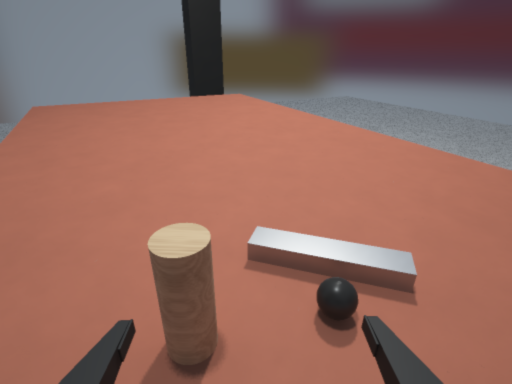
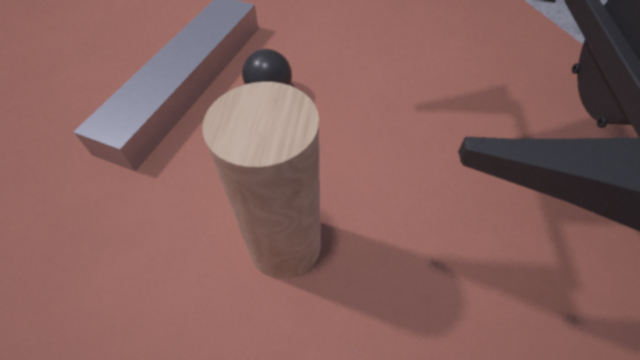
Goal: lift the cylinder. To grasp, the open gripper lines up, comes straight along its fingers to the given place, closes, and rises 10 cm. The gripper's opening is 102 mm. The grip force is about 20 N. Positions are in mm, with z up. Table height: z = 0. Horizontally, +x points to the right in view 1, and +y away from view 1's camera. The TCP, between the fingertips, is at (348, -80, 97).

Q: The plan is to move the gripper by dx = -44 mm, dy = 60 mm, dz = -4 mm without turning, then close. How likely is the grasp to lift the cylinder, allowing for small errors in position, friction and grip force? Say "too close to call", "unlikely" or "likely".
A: too close to call
